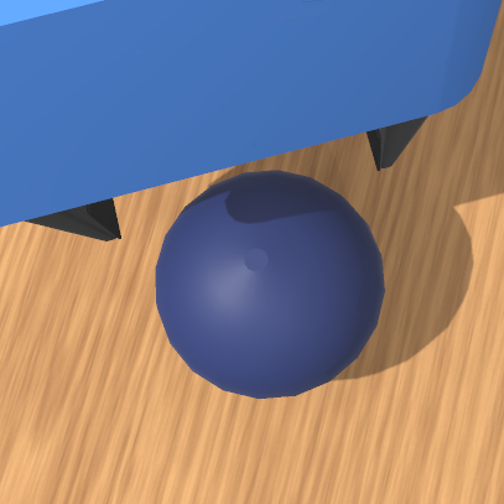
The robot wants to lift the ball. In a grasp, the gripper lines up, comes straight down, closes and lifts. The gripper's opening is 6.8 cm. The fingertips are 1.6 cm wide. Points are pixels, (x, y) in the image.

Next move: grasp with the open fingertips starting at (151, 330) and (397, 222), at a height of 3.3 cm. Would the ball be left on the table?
No.
